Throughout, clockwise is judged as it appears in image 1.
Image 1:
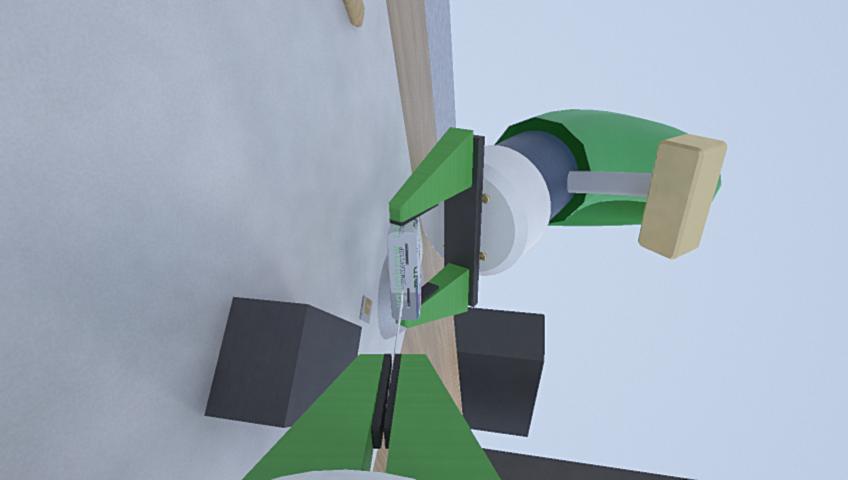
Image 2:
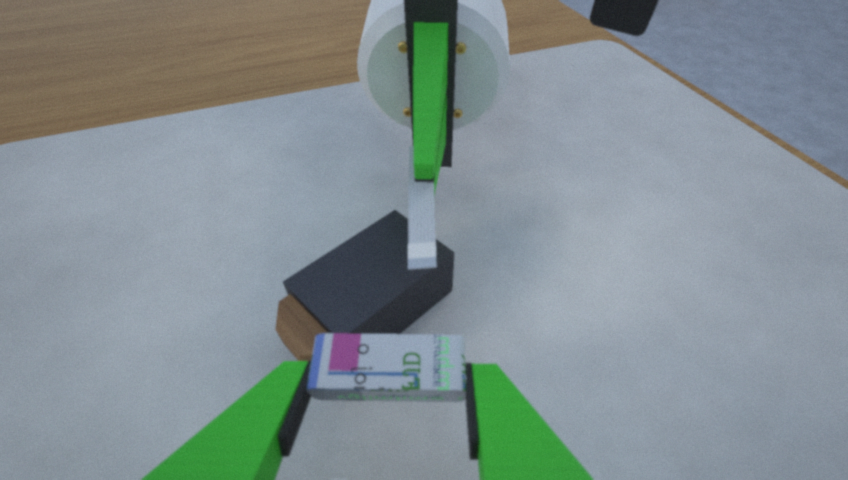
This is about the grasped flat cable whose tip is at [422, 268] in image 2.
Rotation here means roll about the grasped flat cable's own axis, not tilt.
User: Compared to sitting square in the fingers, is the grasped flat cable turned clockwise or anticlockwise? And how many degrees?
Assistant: clockwise, 6 deg
